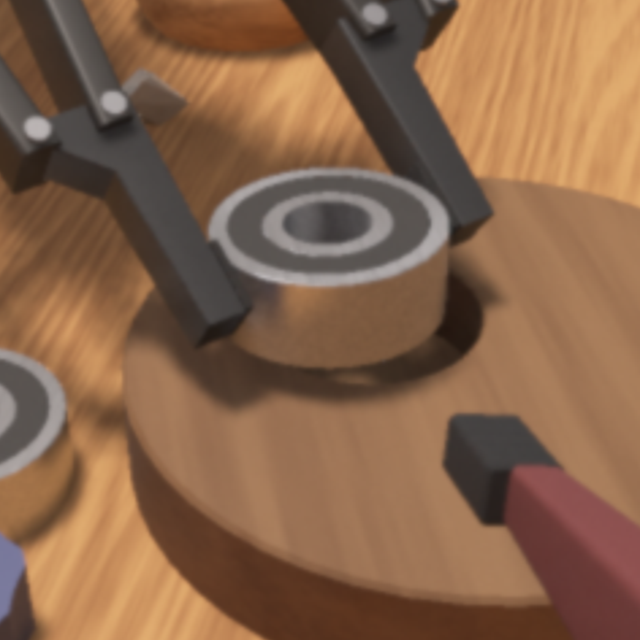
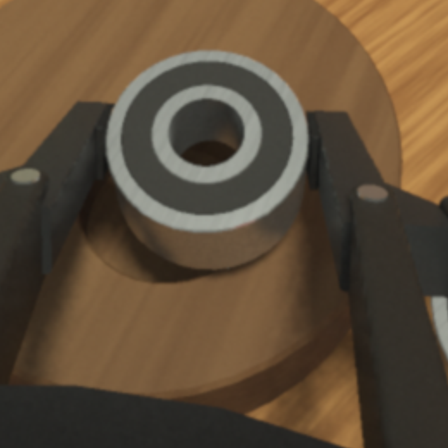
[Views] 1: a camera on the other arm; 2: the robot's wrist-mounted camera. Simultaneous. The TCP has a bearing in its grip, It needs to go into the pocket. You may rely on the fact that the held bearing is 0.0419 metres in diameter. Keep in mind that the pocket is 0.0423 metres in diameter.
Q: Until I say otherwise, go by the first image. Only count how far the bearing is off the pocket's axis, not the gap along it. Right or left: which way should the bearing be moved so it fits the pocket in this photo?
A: right
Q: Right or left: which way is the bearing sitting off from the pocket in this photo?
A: left
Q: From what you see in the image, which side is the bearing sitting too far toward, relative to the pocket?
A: The left
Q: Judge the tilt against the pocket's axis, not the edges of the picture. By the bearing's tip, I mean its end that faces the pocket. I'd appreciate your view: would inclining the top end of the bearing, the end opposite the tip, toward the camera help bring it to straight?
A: Yes
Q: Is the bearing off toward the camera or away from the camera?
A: toward the camera
